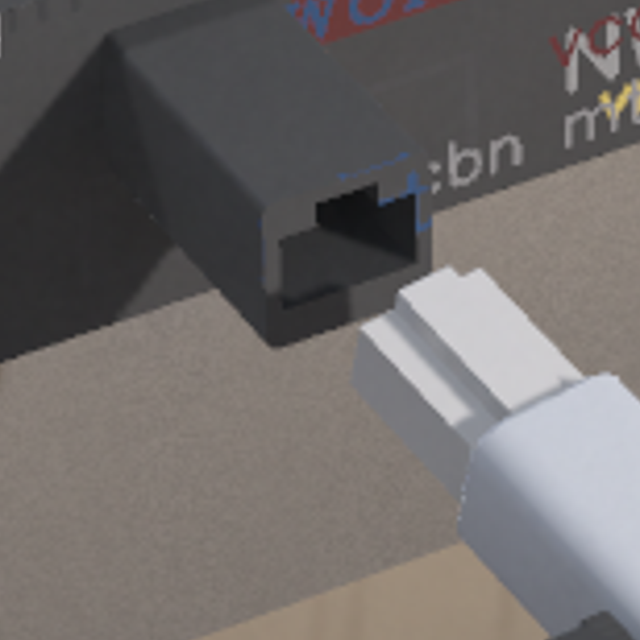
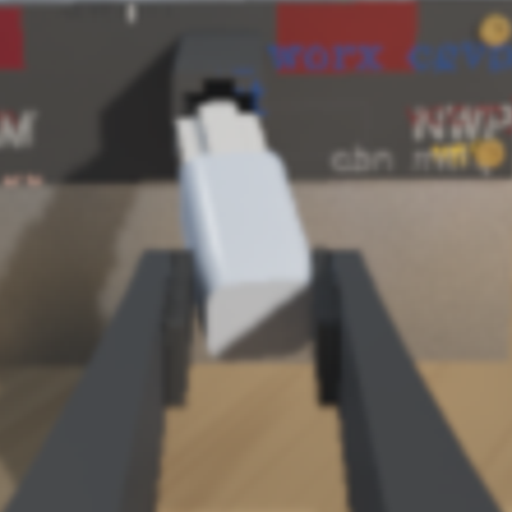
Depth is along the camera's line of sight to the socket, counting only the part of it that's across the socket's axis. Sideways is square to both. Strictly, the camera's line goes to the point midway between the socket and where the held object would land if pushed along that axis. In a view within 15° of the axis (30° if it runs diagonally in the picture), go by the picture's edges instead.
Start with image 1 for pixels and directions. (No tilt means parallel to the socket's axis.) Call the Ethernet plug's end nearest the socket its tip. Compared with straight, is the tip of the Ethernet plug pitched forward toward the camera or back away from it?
The tip is pitched forward toward the camera.
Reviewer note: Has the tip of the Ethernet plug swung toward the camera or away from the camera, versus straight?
The tip has swung 16.3° toward the camera.
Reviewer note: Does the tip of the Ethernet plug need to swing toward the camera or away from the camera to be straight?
The tip needs to swing 16.3° away from the camera.
